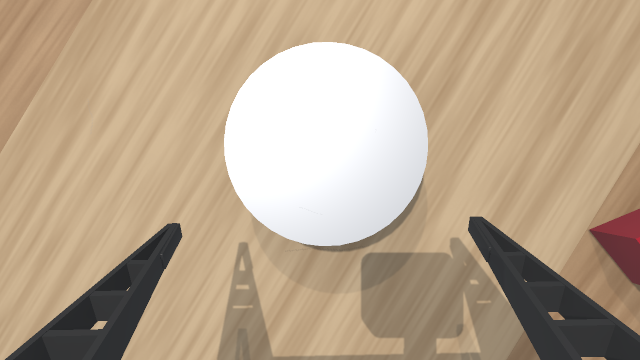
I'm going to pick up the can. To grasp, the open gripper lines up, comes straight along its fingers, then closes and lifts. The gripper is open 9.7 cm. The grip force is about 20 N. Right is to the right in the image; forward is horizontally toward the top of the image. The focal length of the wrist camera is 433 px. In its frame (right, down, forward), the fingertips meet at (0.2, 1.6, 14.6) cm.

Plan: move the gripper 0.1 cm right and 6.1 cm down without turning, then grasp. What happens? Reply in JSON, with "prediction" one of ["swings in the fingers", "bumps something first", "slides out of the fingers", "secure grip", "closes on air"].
{"prediction": "slides out of the fingers"}

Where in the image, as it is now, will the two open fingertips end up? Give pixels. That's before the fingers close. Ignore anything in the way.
(224, 214) and (427, 209)

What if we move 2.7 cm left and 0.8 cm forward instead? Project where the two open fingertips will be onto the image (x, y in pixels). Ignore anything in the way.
(100, 206) and (387, 199)

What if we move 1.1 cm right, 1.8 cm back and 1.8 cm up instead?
(198, 299) and (526, 292)

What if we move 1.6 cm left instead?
(135, 229) and (422, 223)

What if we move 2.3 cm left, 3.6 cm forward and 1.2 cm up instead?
(95, 118) and (408, 110)
